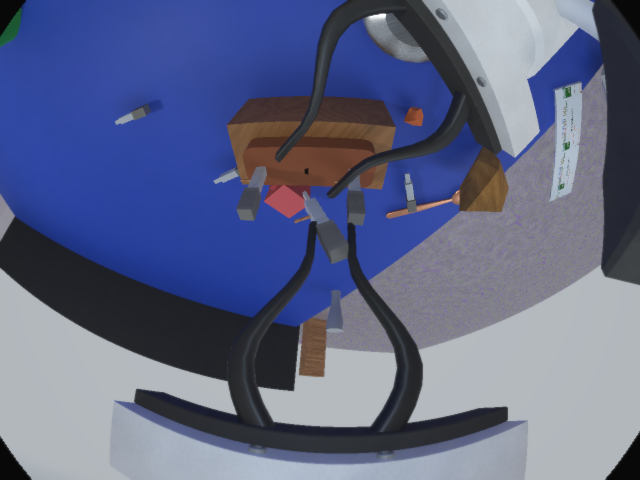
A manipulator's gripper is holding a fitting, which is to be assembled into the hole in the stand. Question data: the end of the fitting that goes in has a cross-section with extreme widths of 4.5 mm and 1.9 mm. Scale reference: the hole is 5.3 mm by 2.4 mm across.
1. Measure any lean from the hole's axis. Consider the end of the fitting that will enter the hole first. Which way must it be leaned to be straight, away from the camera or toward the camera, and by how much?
Toward the camera, 13.6°
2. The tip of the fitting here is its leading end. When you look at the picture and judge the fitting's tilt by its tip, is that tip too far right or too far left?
The tip is too far left.
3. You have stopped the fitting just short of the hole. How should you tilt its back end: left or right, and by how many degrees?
Left, 21.8°
